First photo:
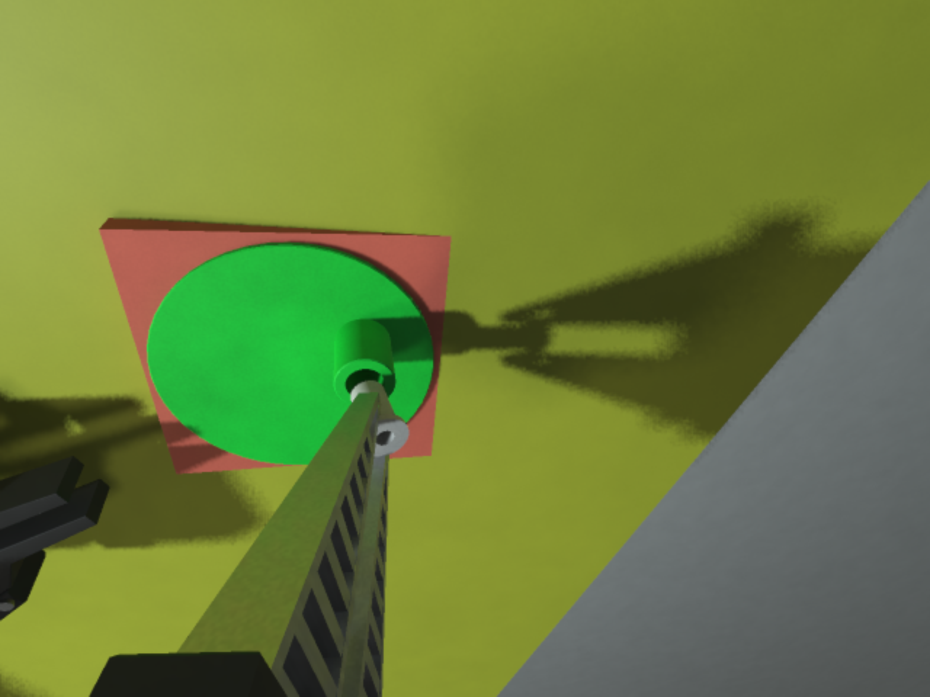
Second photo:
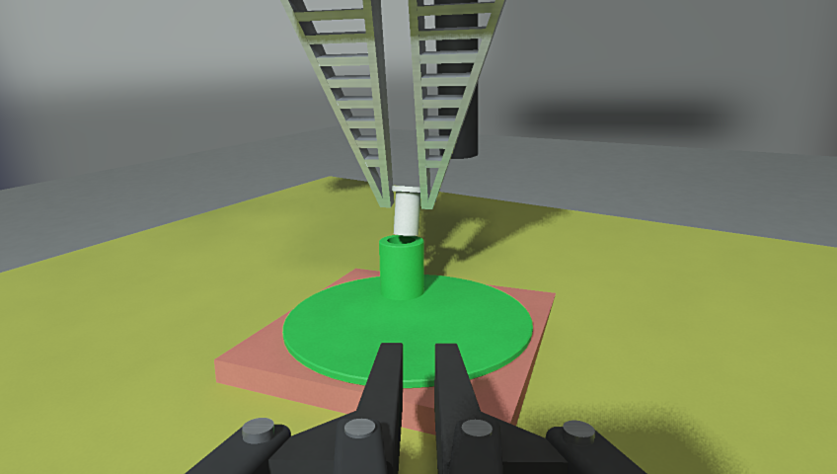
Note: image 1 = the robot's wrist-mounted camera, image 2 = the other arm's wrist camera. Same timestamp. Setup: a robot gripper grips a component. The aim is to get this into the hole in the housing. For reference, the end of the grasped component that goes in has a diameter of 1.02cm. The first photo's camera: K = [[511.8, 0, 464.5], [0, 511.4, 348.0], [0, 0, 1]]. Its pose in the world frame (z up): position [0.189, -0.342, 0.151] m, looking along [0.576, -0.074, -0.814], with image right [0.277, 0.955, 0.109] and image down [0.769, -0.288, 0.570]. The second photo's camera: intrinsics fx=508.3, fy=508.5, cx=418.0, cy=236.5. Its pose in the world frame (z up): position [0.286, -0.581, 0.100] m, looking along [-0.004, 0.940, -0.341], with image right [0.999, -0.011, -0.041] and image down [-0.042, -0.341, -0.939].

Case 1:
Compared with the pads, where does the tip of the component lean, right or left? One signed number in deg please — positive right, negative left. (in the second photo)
-2
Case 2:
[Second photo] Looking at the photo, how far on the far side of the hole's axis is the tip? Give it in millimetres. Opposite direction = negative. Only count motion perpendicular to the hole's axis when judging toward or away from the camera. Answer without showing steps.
-0.2
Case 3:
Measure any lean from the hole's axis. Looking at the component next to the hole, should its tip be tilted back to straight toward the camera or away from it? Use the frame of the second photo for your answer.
Its tip should be tilted back away from the camera.
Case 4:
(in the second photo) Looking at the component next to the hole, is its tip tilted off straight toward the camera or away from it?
Its tip is tilted off toward the camera.
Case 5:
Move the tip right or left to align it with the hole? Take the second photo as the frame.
Left
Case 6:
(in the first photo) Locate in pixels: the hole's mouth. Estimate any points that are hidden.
(365, 384)
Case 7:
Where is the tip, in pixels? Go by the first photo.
(367, 394)
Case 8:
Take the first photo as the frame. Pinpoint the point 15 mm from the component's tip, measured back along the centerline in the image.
(380, 427)
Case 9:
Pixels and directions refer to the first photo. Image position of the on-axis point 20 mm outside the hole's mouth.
(367, 430)
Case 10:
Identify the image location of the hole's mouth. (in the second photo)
(401, 240)
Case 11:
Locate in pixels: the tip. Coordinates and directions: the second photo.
(405, 234)
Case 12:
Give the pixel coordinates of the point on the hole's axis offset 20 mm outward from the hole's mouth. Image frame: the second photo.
(400, 192)
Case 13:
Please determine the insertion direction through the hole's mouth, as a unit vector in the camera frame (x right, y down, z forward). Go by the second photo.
[0.01, 0.96, 0.27]
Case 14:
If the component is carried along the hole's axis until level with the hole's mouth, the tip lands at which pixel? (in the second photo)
(406, 240)
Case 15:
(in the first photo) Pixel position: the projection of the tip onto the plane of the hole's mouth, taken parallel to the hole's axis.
(367, 389)
